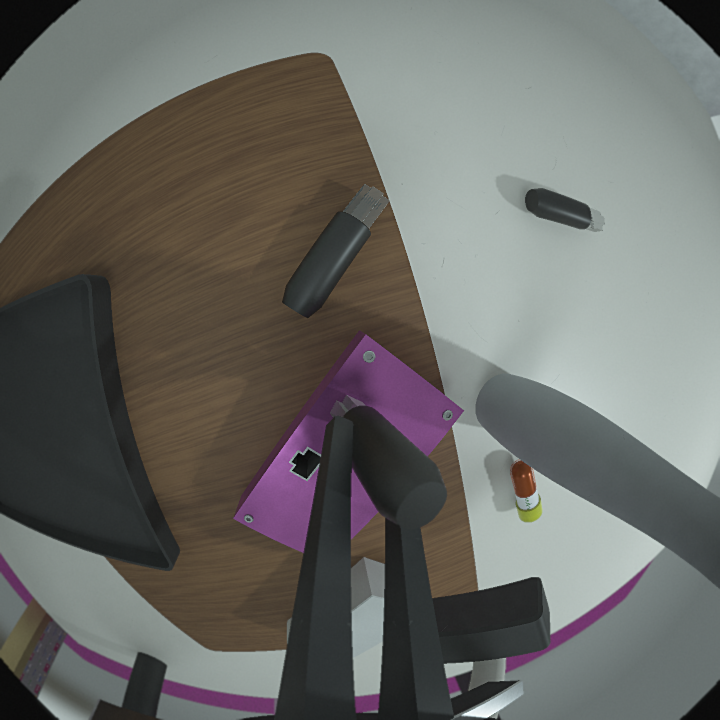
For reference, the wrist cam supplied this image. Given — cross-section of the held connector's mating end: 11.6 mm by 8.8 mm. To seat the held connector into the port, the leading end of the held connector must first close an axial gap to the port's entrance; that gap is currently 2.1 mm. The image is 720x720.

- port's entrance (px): [307, 464]
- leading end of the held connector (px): [346, 412]
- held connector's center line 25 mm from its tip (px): [370, 442]
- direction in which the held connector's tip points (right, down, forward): [-0.34, -0.21, 0.92]
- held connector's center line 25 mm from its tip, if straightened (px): [354, 444]
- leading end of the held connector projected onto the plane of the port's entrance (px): [345, 410]
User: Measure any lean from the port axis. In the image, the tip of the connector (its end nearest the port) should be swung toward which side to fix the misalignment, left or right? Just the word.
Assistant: right
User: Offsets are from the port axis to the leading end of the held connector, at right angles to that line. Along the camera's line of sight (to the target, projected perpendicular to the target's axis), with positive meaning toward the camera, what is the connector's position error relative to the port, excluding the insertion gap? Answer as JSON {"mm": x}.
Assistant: {"mm": 21.9}
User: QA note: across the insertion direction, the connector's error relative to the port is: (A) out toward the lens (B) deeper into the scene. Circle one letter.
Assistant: A
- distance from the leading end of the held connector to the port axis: 26.8 mm
